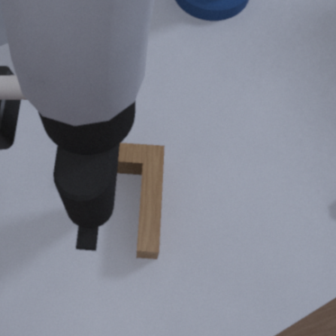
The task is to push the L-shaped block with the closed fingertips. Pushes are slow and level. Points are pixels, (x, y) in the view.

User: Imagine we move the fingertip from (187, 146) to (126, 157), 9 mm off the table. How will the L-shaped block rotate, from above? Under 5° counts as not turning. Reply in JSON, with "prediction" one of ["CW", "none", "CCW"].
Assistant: {"prediction": "CCW"}
